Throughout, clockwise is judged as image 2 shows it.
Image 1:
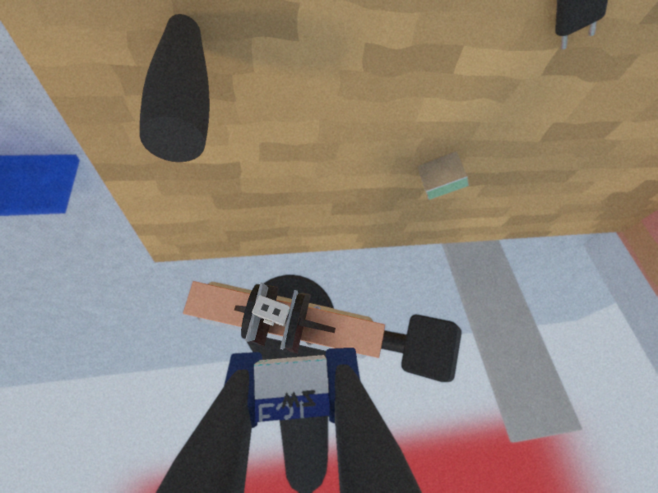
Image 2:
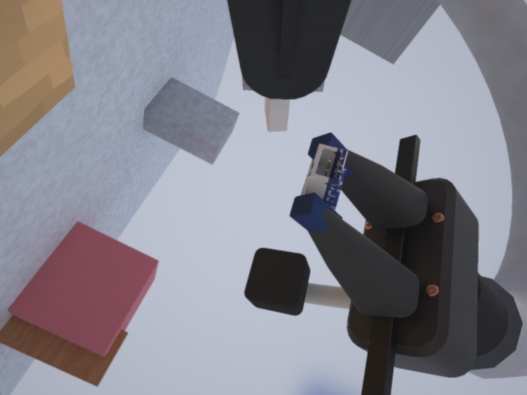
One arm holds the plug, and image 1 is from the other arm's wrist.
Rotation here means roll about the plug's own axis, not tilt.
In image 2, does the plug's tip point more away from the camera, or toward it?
away
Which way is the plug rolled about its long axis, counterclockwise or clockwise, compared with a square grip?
counterclockwise
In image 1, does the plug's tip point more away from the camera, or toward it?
toward
